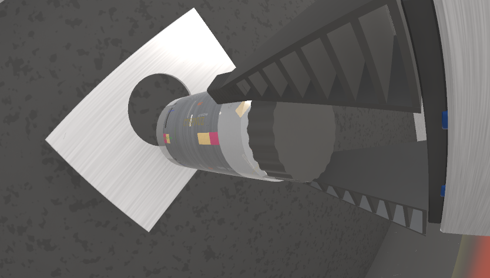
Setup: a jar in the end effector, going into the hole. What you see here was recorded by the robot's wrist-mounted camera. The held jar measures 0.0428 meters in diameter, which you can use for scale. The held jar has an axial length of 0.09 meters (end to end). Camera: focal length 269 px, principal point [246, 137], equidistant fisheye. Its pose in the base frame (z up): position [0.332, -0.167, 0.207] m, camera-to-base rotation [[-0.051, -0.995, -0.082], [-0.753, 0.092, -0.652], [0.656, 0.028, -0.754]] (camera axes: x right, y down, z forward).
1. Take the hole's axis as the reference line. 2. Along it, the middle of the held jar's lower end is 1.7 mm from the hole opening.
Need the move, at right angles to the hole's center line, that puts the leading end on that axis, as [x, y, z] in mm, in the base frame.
[14.7, 14.4, 0.0]

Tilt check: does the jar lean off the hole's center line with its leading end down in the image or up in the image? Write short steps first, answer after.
Leading end at [186, 132]
50 mm back along its center line: [238, 130]
If it were straight, that would be at [237, 133]
The difference has a component of 3.0 px up in the image
At about 2.12 px/mm, that's 3.0 / 2.12 = 1.4 mm
Its tail end leans asin(1.4 / 50) = 2° that way, so its leading end points down in the image
So: down

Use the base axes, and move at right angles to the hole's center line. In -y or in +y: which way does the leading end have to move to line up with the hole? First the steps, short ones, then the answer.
Move down in the image ≈ -14.6 mm, along [-1.00, 0.01, 0.00]
Move away from the camera ≈ -14.5 mm, along [-0.01, -1.00, 0.00]
y: -14.6 × 0.01 + -14.5 × -1.0 = 14.4 mm
So: +y

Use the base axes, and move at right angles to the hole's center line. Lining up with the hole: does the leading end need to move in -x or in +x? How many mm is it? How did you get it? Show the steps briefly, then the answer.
Move down in the image ≈ -14.6 mm, along [-1.00, 0.01, 0.00]
Move away from the camera ≈ -14.5 mm, along [-0.01, -1.00, 0.00]
x: -14.6 × -1.0 + -14.5 × -0.01 = 14.7 mm
So: 14.7 mm +x

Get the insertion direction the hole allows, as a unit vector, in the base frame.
[0.00, 0.00, -1.00]

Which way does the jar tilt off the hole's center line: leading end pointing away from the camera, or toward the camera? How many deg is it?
1 degree toward

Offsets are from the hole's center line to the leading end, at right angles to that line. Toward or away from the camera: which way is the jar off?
Away from the camera

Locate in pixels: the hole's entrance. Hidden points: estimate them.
[162, 109]

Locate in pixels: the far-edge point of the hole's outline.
[194, 108]

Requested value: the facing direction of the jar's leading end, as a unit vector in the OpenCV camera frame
[-0.67, 0.00, 0.74]

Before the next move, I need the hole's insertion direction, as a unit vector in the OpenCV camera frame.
[-0.66, -0.03, 0.75]

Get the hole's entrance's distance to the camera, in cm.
16.3 cm

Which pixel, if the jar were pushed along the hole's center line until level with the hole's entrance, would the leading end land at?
[185, 132]
